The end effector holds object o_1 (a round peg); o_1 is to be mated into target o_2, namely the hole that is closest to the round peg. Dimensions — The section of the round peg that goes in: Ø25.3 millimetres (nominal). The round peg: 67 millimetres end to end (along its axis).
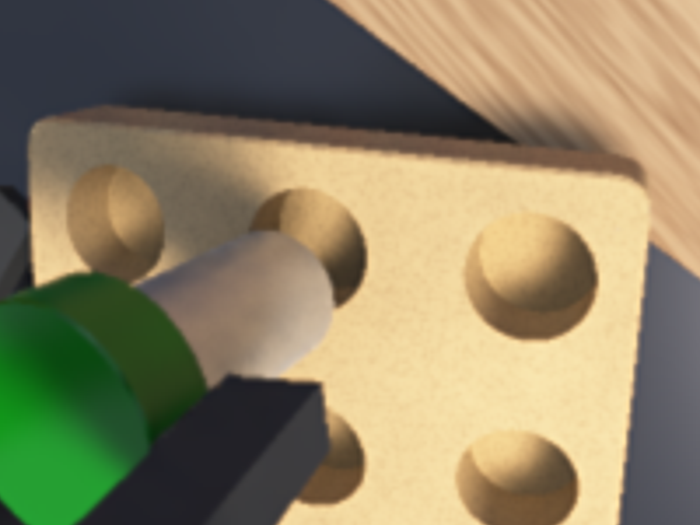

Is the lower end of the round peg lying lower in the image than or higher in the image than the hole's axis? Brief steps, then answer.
Tip at (273, 295), hole at (306, 252)
Gap along the axis ≈ 11.3 mm
Pushed straight in, it lands at (294, 278)
Its miss has a component of 27.4 px toward the bottom of the picture
Scale that way ≈ 4.87 px/mm
Offset = 27.4 / 4.87 = 5.6 mm
So: lower
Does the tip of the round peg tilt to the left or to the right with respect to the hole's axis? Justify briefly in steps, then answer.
Tip at (273, 295)
50 mm back along its center line: (118, 389)
If it were straight, that would be at (146, 400)
The difference has a component of 28.2 px to the left
At about 5.81 px/mm, that's 28.2 / 5.81 = 4.9 mm
Its rear end leans asin(4.9 / 50) = 6° that way, so its tip points to the right
So: right
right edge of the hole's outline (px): (367, 253)
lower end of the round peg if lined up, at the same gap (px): (285, 267)
